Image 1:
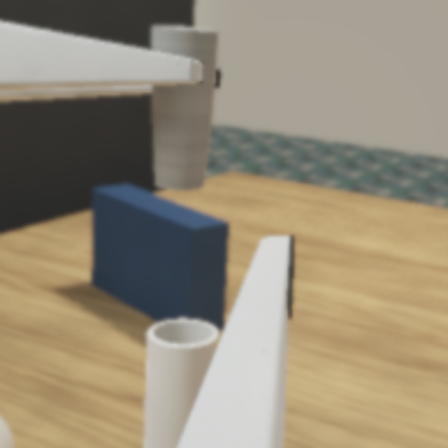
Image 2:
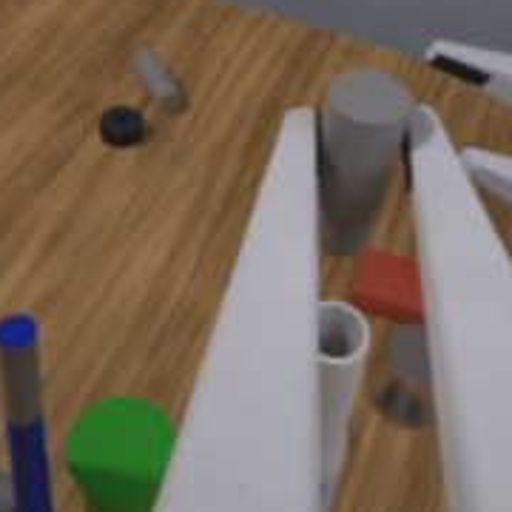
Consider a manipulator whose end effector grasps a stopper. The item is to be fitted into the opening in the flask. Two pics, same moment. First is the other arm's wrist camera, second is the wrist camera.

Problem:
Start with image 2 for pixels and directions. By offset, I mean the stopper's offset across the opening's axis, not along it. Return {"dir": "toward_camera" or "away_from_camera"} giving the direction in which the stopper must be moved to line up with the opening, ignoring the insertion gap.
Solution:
{"dir": "away_from_camera"}

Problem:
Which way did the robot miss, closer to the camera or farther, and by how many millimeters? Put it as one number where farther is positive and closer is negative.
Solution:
-4.4 mm

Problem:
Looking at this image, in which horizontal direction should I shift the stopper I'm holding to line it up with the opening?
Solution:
To the right.

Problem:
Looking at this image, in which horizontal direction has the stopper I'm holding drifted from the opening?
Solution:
To the left.

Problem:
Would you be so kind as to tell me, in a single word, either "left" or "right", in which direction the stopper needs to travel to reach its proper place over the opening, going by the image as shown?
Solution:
right
